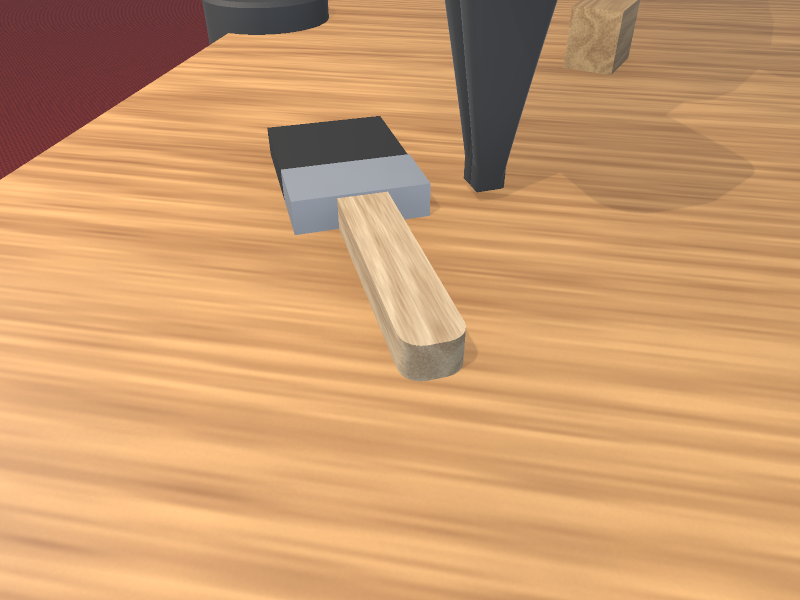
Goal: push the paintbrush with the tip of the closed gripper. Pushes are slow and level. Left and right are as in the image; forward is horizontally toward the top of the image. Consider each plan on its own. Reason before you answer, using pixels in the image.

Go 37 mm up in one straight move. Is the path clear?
Path of the gripper's tip: [483, 183] to [491, 86]
Height above the table: 5 mm to 41 mm
Nothing is in the way.
Answer: Yes.

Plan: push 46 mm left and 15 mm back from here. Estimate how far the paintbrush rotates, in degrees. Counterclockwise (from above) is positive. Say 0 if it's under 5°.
Center of mass: [357, 198]
Path: [483, 183] to [360, 202]
The line of the push goes through the center of mass.
That leaves almost no lever to turn it.
Answer: 0
